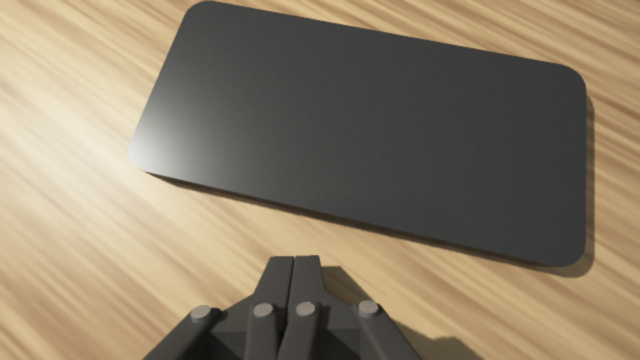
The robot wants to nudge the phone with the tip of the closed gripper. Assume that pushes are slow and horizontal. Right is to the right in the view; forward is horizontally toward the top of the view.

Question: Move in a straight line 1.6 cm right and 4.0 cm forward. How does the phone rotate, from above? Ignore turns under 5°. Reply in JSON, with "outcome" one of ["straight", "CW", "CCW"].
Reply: {"outcome": "straight"}

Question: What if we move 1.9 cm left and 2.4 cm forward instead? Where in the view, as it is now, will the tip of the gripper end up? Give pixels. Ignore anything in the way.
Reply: (244, 201)

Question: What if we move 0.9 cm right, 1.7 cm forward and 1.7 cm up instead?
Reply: (322, 212)
